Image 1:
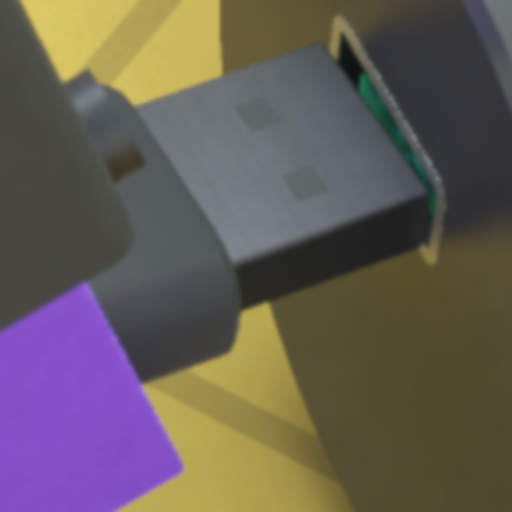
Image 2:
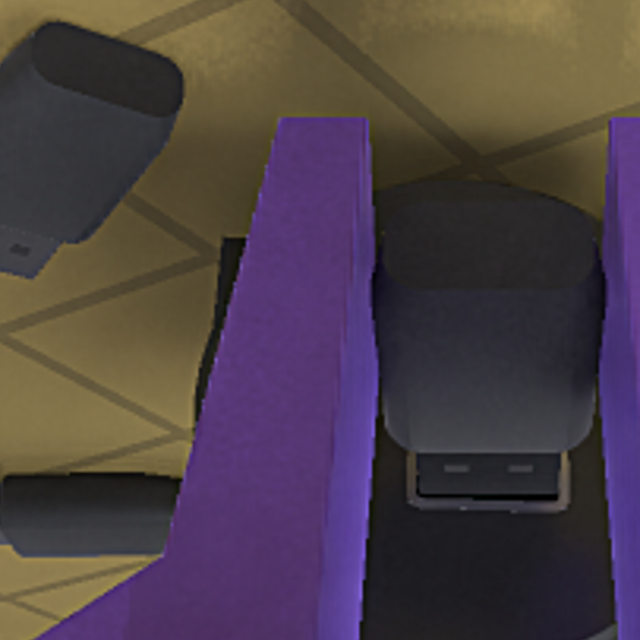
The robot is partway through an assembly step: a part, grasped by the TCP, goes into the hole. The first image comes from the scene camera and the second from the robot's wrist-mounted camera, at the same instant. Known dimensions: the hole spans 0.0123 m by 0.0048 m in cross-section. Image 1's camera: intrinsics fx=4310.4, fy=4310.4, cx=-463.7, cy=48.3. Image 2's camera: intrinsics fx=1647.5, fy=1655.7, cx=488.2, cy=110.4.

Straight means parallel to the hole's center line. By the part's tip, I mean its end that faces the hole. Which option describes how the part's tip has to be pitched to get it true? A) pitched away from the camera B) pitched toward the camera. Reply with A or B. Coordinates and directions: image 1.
B
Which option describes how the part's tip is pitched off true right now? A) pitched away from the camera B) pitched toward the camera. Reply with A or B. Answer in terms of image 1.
A
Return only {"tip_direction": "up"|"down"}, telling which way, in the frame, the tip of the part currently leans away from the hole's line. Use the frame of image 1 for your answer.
{"tip_direction": "up"}
